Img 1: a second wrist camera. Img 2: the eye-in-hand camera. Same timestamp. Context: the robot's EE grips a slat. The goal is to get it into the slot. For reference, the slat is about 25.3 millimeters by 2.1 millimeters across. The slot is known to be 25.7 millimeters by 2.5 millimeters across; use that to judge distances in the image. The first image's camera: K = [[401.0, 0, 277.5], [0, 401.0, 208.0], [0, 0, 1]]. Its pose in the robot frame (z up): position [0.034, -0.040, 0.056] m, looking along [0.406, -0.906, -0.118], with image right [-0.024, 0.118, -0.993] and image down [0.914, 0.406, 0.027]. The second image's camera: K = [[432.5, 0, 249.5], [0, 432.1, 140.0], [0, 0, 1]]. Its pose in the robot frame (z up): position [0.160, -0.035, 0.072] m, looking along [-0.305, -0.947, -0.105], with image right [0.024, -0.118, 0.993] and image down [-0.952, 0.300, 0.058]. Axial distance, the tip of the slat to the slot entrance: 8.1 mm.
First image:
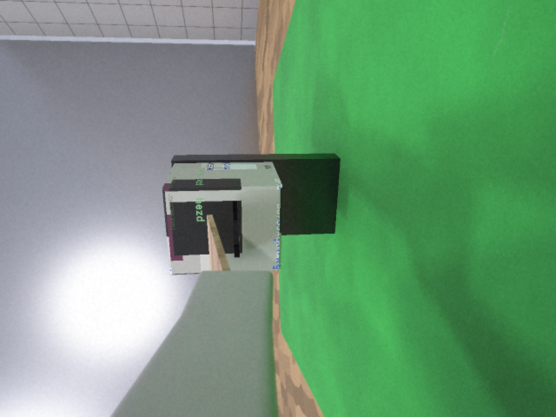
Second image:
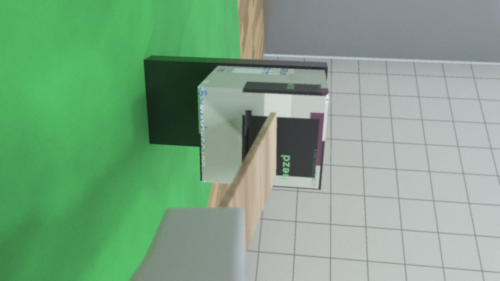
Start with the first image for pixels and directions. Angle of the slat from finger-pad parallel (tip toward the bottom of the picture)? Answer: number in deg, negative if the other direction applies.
+5
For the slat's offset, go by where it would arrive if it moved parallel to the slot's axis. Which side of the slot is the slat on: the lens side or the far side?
the far side
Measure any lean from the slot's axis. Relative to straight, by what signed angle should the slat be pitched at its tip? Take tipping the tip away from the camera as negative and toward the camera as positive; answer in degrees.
+5°
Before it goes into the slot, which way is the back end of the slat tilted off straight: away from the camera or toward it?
The back end is tilted 5° toward the camera.
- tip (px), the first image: (211, 245)
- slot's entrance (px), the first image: (236, 229)
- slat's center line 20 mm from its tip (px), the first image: (216, 265)
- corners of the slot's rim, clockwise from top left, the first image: (232, 200), (238, 200), (239, 257), (234, 257)
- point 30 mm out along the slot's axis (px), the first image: (238, 264)
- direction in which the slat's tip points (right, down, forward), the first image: [-0.24, -0.26, 0.93]
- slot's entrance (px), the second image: (247, 142)
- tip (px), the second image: (273, 145)
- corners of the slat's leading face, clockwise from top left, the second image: (270, 111), (276, 112), (276, 176), (270, 175)
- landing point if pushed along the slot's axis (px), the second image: (274, 137)
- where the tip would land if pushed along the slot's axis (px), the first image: (212, 236)
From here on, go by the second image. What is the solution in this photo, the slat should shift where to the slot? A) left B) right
A
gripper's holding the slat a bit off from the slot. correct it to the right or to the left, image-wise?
to the left
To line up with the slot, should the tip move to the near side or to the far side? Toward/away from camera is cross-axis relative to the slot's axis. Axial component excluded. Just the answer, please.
far side
